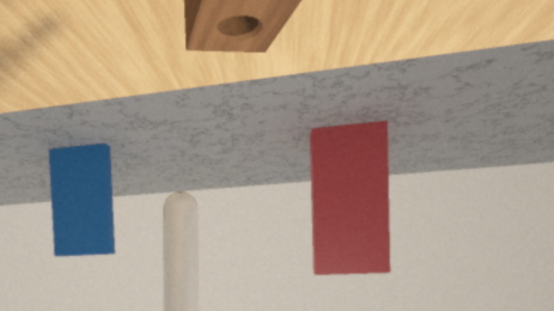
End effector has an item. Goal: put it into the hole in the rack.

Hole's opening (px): x=237, y=29
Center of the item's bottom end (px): x=180, y=192
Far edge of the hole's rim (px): x=236, y=39
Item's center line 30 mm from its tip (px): x=180, y=286
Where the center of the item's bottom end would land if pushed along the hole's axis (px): x=175, y=51
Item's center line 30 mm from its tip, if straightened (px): x=184, y=285
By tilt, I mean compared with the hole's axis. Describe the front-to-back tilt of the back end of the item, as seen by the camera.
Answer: Leaning toward the camera
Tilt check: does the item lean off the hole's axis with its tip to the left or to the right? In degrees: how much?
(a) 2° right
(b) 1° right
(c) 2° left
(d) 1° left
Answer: a
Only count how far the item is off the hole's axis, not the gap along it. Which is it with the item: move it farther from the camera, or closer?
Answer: Move it closer to the camera, 10 mm.
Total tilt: 4°
